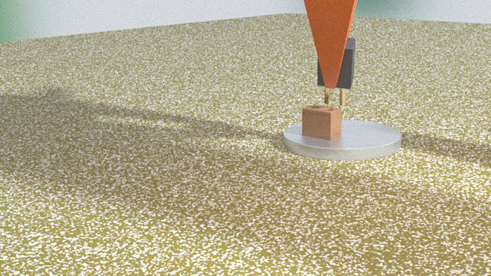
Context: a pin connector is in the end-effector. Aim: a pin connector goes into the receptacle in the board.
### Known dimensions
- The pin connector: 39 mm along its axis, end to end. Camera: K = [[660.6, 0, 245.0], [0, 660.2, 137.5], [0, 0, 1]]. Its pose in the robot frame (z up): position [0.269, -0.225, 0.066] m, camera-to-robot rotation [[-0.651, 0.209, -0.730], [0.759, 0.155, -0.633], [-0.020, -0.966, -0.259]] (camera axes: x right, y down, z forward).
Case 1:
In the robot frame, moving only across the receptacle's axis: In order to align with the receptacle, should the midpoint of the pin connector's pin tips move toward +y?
no
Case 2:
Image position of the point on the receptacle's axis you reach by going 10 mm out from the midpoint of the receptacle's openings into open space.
[321, 89]
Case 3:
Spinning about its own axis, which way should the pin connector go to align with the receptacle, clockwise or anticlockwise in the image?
It should go clockwise.
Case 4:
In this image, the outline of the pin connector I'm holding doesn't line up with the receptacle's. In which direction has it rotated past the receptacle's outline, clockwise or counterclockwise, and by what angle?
Counterclockwise, 24.0°.
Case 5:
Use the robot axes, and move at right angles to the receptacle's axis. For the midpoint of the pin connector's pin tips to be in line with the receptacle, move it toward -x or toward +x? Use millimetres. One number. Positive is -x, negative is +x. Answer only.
-5.2
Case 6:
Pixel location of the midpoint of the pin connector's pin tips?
[334, 103]
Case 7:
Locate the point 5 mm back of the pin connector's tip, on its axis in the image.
[334, 95]
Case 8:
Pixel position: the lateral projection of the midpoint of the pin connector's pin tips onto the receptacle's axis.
[321, 103]
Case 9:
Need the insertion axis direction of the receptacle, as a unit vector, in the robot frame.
[0.00, 0.00, -1.00]
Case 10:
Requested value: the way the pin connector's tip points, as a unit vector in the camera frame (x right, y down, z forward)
[0.07, 0.73, 0.68]
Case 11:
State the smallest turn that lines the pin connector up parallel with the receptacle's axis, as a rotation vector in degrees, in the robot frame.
[16, -23, 0]
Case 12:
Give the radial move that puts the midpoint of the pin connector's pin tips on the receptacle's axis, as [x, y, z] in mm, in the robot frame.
[5.2, -4.6, 0.0]
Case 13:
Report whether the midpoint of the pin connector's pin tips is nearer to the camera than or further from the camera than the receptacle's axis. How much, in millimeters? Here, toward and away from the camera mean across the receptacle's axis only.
Hard to tell from this view: somewhere between 2.0 mm nearer and 8.0 mm further. A closer look or another angle would help.
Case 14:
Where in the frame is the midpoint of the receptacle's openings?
[321, 108]
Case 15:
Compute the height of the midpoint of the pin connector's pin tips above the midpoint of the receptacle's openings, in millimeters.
2.4
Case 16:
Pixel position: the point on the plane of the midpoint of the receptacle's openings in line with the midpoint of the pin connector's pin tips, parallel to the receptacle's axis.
[334, 107]
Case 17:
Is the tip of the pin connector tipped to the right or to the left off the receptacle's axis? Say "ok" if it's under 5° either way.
ok
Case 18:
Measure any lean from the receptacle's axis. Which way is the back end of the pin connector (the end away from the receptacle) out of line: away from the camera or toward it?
Toward it
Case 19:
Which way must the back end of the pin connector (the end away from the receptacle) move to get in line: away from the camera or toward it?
Away from the camera
